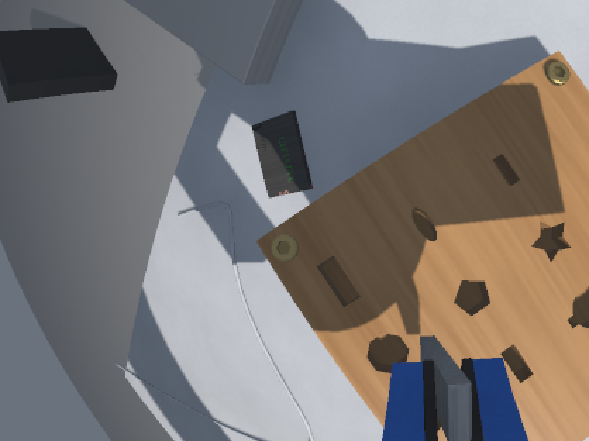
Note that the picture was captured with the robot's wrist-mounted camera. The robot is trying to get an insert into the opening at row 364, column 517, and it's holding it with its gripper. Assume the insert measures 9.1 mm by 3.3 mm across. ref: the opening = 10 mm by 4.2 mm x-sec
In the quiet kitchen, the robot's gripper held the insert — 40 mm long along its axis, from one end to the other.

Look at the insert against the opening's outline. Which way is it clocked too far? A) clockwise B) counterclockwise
A
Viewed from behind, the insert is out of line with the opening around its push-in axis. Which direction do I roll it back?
Counterclockwise
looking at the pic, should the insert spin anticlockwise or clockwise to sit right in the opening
anticlockwise
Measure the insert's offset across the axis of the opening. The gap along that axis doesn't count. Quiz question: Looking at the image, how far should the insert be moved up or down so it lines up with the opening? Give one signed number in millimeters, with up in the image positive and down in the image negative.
-5.2 mm
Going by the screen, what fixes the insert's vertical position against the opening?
Bring it lower
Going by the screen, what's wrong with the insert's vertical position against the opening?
It's high
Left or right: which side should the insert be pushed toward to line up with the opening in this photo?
right
